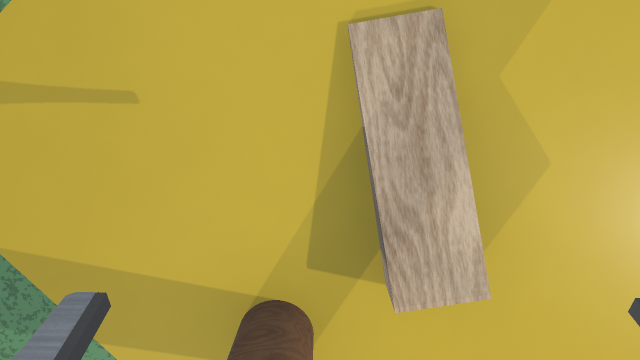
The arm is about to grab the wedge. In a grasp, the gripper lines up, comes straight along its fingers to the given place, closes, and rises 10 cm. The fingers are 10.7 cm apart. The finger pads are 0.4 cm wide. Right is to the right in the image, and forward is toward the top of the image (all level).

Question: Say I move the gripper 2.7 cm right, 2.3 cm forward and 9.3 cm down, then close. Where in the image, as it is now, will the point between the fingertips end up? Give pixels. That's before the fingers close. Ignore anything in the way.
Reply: (411, 142)

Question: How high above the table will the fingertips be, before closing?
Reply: 0.8 cm

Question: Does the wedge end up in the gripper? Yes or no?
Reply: Yes

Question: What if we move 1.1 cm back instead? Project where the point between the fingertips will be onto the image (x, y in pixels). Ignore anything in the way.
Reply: (368, 347)
